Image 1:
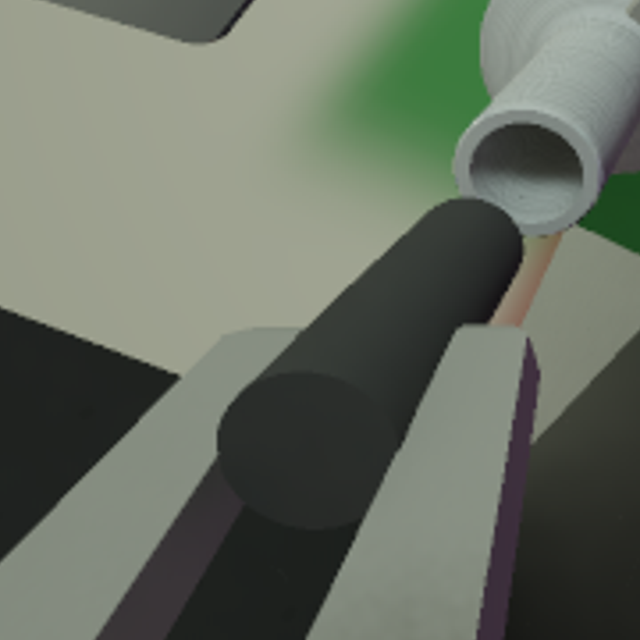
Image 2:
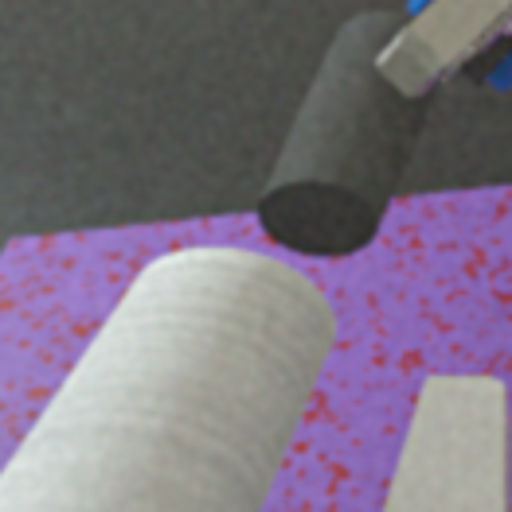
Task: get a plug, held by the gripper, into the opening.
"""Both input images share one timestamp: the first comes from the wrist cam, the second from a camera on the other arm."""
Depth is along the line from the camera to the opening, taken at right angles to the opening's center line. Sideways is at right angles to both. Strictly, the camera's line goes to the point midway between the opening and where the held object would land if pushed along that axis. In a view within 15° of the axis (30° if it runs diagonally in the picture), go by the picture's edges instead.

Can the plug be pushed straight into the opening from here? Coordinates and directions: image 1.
No. Swing the plug's tail end 3° to the far side, pivoting on its tip. Shift the plug 3 mm to the near side. Then slide it straight in.
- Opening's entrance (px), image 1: (526, 173)
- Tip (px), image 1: (469, 247)
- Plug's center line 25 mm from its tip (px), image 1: (320, 436)
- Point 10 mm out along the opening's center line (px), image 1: (490, 225)
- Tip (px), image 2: (318, 220)
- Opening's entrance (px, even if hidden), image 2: (238, 311)
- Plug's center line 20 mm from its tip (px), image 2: (376, 89)
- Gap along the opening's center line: 11 mm
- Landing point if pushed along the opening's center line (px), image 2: (272, 310)
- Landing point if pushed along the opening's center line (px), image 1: (510, 190)
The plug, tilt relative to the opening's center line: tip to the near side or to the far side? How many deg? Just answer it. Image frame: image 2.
Far side, 1°
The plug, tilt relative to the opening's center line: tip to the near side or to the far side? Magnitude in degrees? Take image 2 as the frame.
Far side, 1°
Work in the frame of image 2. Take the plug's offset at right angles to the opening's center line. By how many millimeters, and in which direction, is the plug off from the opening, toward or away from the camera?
2 mm toward the camera
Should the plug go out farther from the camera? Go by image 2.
Yes
